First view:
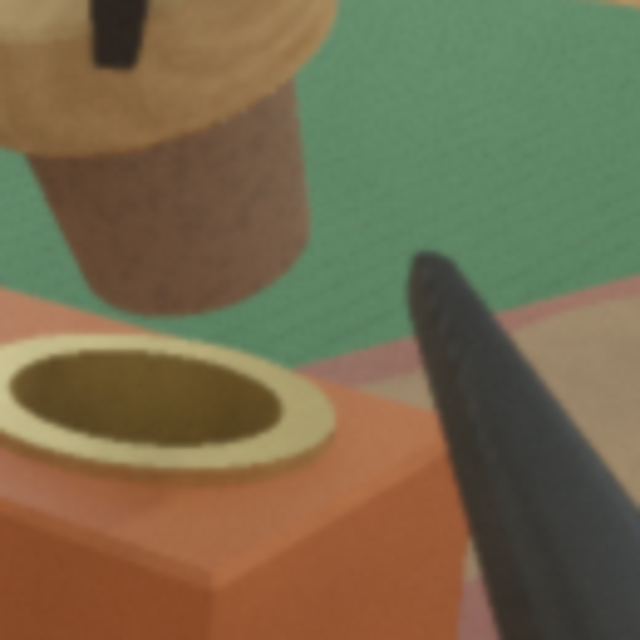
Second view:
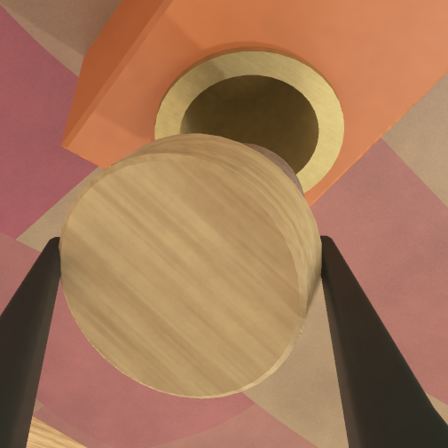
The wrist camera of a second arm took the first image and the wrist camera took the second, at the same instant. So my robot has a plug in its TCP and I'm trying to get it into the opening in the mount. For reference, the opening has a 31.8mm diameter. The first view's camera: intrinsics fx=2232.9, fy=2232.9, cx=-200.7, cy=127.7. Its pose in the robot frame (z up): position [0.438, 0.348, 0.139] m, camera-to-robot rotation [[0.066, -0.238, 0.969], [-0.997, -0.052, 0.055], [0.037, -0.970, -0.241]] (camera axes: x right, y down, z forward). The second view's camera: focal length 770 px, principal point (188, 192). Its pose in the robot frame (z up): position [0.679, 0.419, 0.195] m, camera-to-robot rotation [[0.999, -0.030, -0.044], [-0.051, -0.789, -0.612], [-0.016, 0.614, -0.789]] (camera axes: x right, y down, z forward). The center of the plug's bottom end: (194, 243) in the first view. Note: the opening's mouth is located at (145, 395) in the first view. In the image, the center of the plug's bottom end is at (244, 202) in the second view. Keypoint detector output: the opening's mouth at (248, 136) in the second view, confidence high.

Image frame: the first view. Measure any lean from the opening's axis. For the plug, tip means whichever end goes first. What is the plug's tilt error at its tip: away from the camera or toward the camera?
The tip is off by 21° away from the camera.
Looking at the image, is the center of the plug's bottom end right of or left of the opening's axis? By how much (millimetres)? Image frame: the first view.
4 mm right
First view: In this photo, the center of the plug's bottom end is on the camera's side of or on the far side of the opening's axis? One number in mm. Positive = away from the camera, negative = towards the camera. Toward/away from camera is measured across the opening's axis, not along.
-1
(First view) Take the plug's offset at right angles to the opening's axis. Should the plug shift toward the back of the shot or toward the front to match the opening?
Toward the back
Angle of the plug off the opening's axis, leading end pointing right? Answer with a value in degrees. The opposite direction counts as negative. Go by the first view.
17
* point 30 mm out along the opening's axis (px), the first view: (164, 145)
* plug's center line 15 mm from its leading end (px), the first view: (163, 136)
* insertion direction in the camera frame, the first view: [-0.04, 0.97, 0.24]
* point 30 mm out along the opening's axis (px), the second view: (255, 220)
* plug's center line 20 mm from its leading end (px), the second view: (215, 235)
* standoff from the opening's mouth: 19 mm
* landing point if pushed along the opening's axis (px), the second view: (240, 151)
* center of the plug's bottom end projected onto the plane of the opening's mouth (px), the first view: (181, 403)
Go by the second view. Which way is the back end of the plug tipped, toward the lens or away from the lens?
Toward the lens
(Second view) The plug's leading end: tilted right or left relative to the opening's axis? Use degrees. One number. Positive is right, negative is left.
16
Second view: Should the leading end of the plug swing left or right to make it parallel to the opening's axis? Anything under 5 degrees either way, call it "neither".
left
